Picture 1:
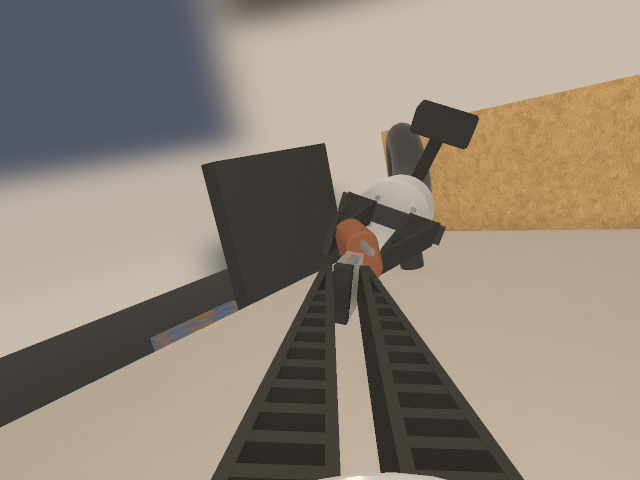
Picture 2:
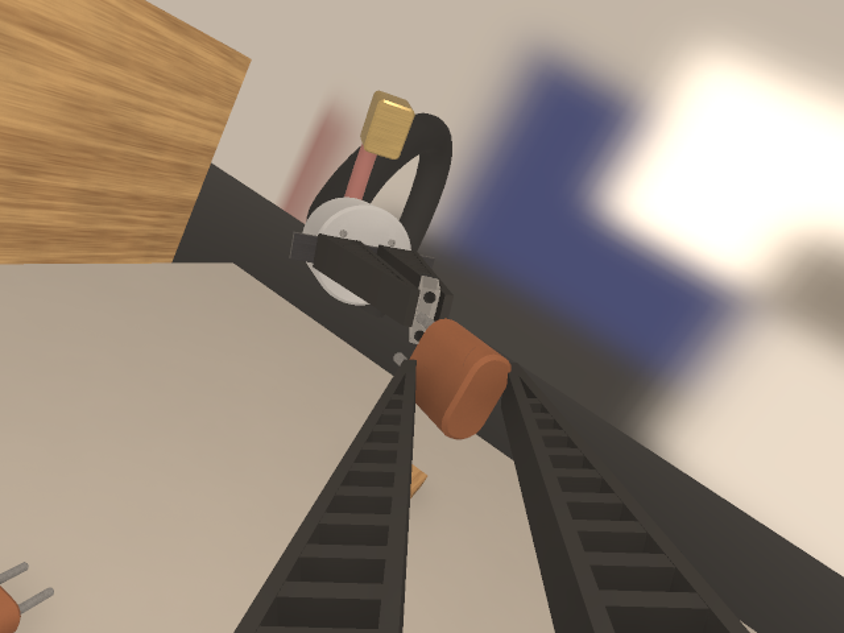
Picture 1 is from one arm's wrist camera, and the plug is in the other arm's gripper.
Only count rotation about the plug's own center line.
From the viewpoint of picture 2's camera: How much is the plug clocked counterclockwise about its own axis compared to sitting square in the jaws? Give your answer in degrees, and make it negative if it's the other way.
-31.9

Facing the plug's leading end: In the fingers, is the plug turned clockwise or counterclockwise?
counterclockwise

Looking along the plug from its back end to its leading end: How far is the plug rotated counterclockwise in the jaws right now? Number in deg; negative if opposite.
-31.9

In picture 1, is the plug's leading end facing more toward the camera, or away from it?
toward
